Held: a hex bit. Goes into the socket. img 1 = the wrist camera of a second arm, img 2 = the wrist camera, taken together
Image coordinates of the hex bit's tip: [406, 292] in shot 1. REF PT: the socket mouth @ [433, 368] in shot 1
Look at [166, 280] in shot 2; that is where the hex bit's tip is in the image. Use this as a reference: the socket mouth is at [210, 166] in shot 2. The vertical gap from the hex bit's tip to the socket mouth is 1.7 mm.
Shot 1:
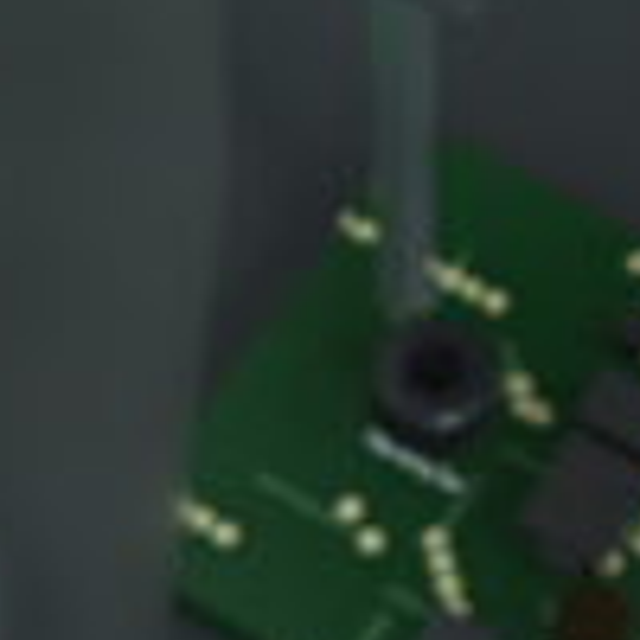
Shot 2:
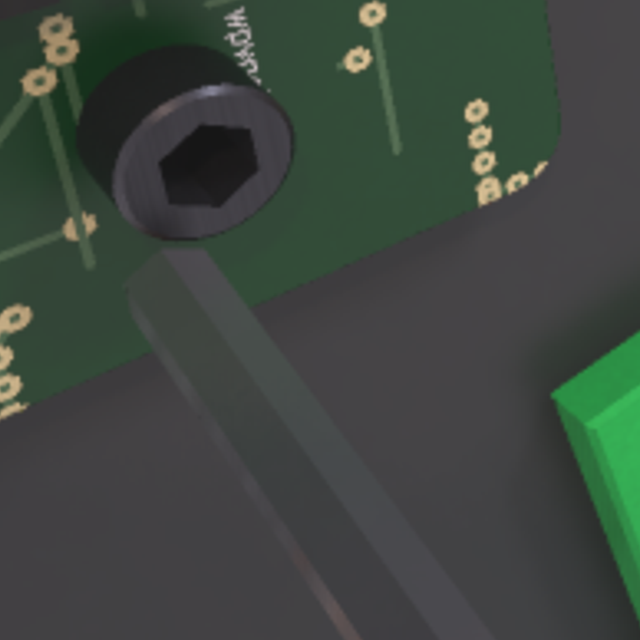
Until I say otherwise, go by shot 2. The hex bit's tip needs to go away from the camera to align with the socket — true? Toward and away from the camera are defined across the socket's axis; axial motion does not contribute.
no
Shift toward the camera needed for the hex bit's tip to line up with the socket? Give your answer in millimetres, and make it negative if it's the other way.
3.5
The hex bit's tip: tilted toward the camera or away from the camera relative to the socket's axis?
toward
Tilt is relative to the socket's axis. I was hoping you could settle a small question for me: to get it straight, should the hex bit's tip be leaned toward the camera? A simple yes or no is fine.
No
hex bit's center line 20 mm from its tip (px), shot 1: [404, 149]
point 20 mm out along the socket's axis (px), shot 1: [449, 242]
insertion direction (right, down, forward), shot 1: [-0.07, 0.65, 0.76]
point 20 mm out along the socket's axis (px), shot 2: [358, 328]
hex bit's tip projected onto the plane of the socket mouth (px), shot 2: [156, 266]
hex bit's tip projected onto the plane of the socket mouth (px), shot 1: [405, 303]
